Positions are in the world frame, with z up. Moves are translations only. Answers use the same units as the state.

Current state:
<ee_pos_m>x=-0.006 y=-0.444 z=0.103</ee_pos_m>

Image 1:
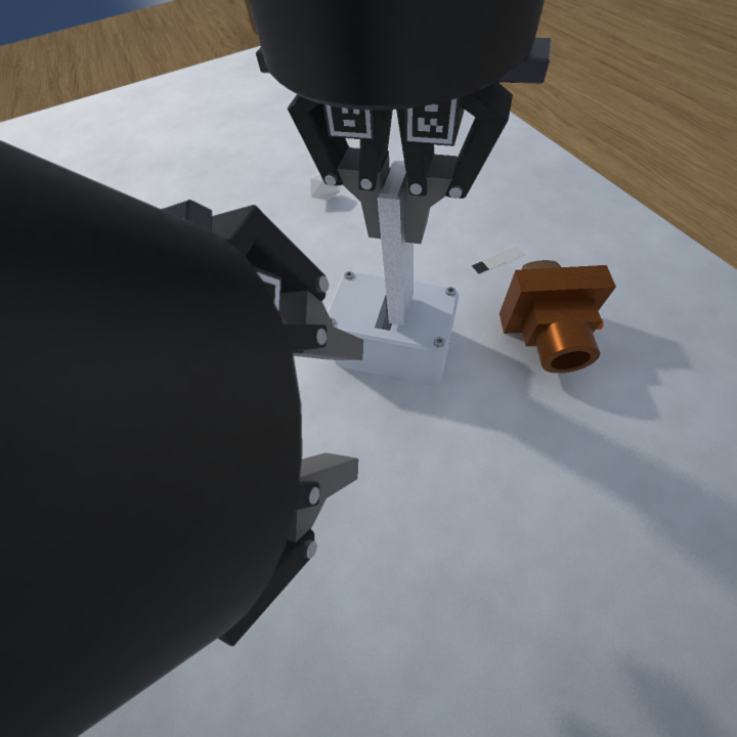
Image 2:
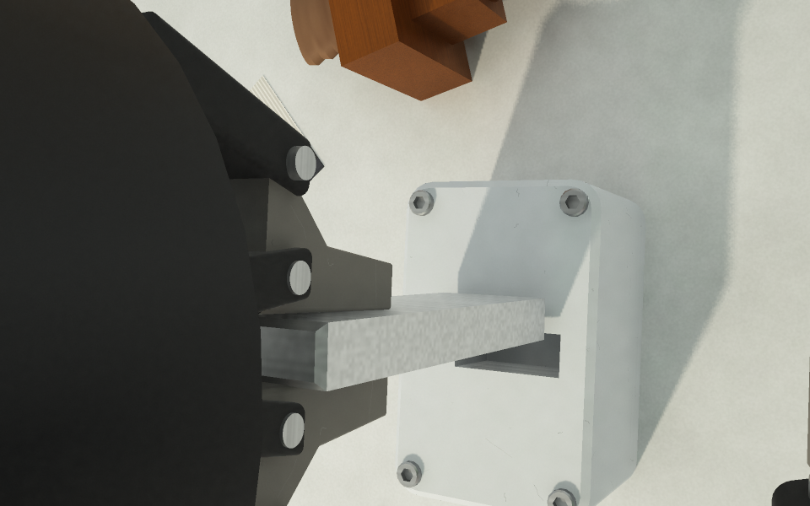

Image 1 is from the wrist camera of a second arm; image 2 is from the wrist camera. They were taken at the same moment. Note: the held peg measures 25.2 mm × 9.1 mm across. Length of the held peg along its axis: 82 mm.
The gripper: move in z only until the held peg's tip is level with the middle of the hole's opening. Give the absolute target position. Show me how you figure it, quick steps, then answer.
Now at x=-0.006 y=-0.444 z=0.103
Move by x=0.000 y=0.000 z=-0.003
x: -0.006 + 0.000 = -0.006
y: -0.444 + 0.000 = -0.444
z: 0.103 - 0.003 = 0.100
Answer: x=-0.006 y=-0.444 z=0.100

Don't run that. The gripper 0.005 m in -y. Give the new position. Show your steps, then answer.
Now at x=-0.006 y=-0.444 z=0.103
Move by x=0.000 y=-0.005 z=0.000
x: -0.006 + 0.000 = -0.006
y: -0.444 - 0.005 = -0.449
z: 0.103 + 0.000 = 0.103
Answer: x=-0.006 y=-0.449 z=0.103
